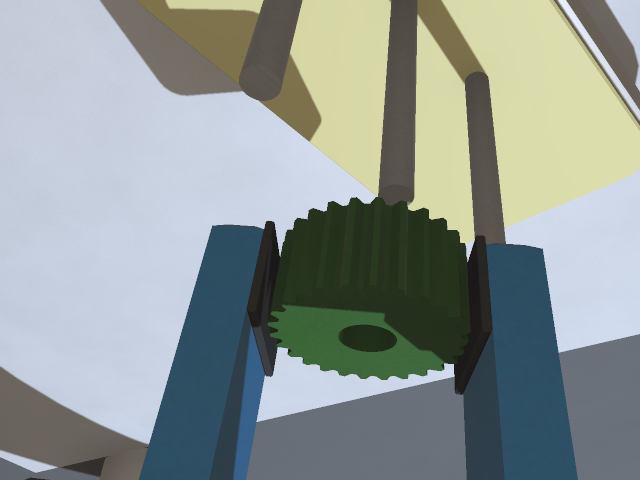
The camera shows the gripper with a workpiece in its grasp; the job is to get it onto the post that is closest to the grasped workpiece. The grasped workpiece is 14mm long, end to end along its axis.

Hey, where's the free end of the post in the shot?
(396, 196)
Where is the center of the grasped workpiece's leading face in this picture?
(373, 257)
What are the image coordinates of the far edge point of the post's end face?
(395, 208)
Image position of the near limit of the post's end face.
(397, 184)
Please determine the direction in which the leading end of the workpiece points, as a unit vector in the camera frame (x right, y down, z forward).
[0.11, -0.80, 0.59]
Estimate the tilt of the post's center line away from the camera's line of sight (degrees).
49
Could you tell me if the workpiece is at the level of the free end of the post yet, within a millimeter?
No
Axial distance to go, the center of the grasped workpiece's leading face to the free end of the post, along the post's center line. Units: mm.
13.8 mm
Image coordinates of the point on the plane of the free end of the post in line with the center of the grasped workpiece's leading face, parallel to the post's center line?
(377, 190)
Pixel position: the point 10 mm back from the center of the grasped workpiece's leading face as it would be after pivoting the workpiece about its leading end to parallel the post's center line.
(369, 313)
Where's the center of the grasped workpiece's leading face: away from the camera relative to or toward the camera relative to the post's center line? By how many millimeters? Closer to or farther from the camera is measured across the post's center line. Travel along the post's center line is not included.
1.3 mm toward
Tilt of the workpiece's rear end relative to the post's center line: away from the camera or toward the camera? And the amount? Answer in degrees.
0°
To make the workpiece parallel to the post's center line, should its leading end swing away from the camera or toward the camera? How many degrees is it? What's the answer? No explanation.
0°
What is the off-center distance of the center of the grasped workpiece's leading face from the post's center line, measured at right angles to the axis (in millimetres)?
3.4
